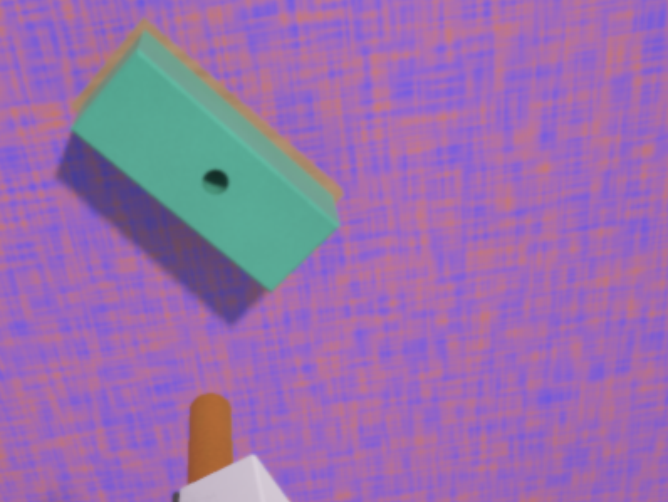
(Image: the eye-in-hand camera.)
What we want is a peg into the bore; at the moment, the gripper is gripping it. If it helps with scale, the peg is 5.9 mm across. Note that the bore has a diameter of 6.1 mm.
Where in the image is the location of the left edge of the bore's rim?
[201, 181]
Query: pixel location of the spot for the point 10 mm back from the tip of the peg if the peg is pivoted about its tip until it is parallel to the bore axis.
[209, 454]
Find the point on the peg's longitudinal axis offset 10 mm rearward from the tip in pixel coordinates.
[210, 455]
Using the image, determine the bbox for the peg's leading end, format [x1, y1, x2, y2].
[189, 392, 231, 427]
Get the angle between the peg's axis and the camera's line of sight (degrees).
35
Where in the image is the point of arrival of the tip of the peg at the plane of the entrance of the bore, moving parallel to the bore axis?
[218, 182]
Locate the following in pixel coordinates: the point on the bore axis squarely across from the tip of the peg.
[205, 409]
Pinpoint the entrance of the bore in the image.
[215, 182]
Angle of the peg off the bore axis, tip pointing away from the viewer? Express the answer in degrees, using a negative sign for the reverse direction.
0
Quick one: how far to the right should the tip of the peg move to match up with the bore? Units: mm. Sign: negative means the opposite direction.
-0.7
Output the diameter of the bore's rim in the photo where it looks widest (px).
27
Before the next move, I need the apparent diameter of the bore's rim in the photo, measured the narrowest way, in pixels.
26
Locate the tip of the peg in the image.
[210, 410]
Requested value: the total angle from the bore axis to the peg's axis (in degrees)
1
